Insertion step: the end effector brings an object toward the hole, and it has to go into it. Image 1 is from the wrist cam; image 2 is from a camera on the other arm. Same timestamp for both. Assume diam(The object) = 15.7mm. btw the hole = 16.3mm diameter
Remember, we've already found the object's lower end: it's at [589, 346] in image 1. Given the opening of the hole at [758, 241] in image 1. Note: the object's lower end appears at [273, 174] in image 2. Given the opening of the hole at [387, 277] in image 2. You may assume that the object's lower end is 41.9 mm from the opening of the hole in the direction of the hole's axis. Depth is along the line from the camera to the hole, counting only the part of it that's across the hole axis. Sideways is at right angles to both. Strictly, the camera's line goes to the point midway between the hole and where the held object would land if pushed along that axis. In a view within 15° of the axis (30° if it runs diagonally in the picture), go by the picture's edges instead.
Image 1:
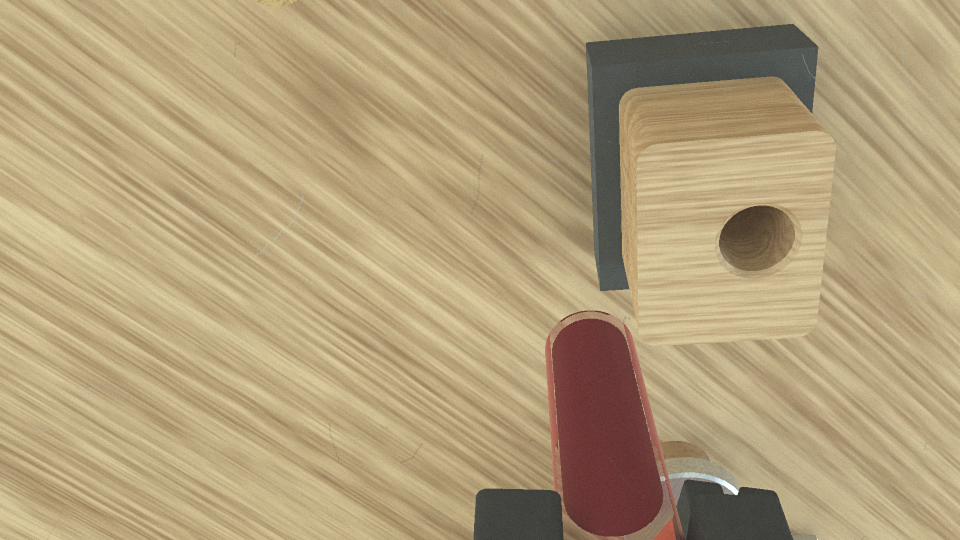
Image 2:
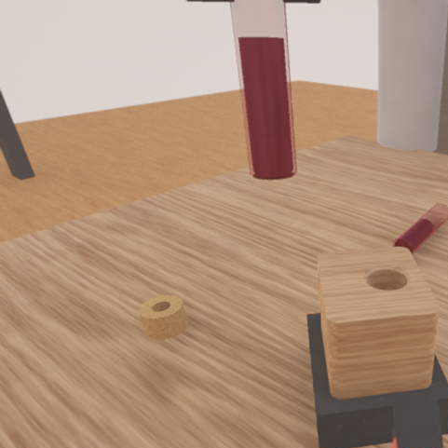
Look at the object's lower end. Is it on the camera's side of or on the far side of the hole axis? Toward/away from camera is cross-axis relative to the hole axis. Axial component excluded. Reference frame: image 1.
Camera's side
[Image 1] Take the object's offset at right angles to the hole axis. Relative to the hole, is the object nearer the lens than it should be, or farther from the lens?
Nearer
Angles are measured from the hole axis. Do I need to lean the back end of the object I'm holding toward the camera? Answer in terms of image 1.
No.
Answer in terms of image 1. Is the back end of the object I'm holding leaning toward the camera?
Yes.
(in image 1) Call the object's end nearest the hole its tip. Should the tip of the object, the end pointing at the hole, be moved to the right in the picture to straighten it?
Yes
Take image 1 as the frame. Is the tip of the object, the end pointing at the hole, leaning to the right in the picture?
No
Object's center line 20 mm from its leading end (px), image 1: [599, 410]
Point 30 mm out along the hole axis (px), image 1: [796, 316]
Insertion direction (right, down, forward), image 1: [0.04, -0.50, 0.87]
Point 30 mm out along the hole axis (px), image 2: [389, 205]
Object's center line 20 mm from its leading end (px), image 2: [268, 112]
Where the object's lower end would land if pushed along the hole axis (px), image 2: [285, 280]
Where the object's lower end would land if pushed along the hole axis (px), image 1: [575, 236]
